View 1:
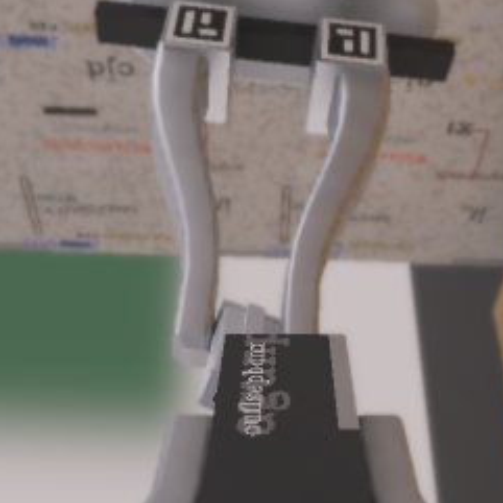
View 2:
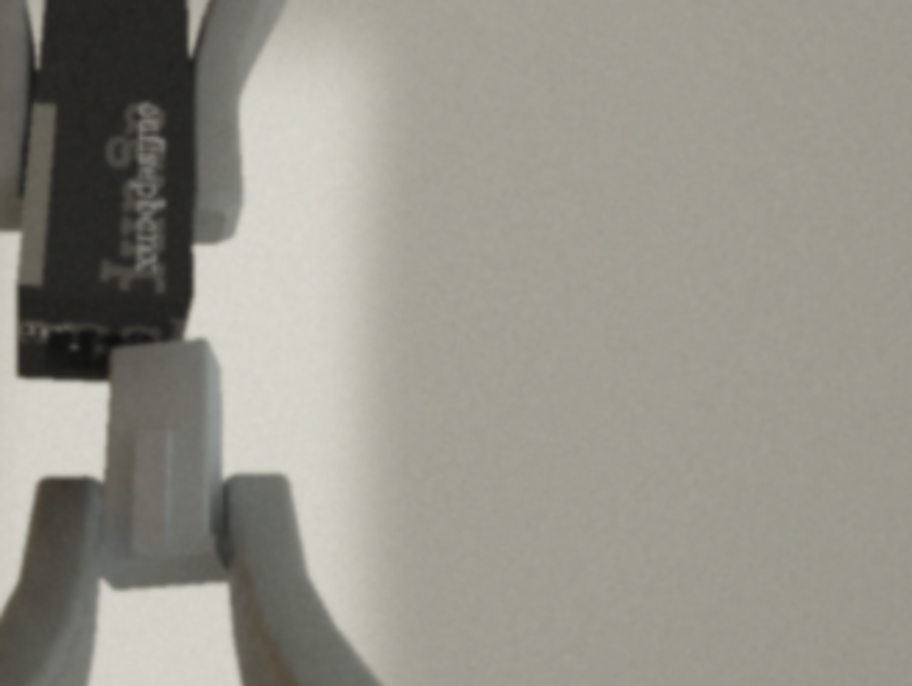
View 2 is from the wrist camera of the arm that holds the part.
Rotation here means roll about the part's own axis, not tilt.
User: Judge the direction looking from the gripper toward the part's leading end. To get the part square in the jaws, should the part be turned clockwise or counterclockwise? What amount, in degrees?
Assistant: 15° clockwise
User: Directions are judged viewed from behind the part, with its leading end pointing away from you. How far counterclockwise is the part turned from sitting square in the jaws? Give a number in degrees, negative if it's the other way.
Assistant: 15
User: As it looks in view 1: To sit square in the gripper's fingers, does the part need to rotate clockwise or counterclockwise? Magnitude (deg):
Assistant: 15° counterclockwise
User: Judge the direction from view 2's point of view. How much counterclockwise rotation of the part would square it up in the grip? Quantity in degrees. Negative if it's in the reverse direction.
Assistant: -15
